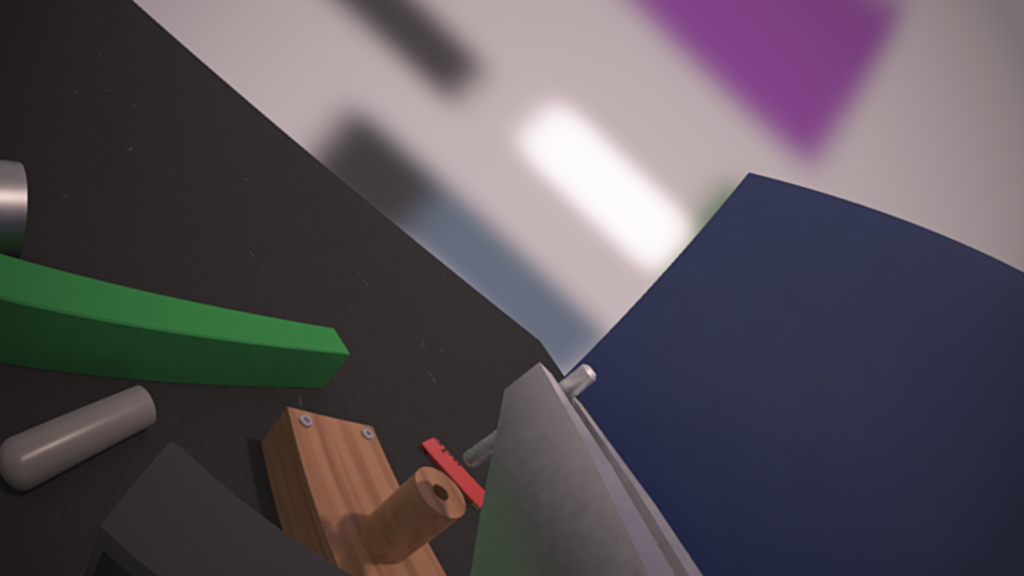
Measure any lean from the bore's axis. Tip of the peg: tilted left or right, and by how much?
Left by 7°

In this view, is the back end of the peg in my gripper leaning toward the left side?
No

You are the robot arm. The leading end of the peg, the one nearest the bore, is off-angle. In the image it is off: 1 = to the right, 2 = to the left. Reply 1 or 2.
2

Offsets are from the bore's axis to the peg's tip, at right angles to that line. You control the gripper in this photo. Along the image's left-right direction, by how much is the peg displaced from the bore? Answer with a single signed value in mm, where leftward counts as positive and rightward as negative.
+1.3 mm
